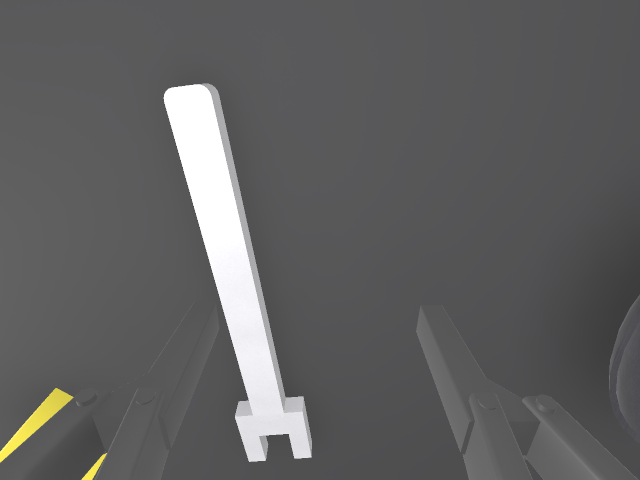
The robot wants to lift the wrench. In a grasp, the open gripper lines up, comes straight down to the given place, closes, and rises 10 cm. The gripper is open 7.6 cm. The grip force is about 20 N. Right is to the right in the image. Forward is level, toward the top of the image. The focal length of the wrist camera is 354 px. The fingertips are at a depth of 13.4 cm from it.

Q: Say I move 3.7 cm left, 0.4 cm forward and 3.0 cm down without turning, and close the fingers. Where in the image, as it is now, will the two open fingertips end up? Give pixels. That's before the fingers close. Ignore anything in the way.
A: (152, 267) and (321, 270)

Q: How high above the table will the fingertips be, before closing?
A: 0.4 cm

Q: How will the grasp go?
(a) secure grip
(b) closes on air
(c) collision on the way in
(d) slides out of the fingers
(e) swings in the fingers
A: a

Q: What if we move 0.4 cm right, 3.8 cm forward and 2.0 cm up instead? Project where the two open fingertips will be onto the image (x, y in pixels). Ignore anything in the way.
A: (194, 250) and (464, 254)

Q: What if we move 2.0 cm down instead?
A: (230, 286) and (406, 288)

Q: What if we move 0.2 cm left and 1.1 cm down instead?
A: (219, 299) and (406, 302)
